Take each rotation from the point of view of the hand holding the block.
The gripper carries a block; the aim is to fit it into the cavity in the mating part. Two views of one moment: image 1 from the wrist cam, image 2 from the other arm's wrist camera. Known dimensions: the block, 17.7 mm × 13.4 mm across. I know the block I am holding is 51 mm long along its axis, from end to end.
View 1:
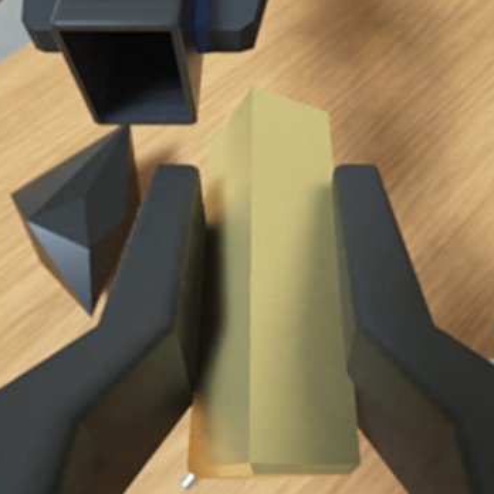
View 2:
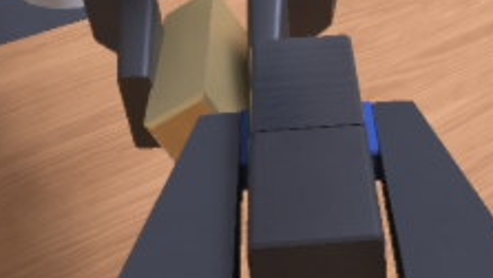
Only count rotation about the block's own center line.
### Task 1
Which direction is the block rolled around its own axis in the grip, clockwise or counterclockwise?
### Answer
clockwise

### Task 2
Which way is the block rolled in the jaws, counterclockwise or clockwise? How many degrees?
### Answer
clockwise, 28°
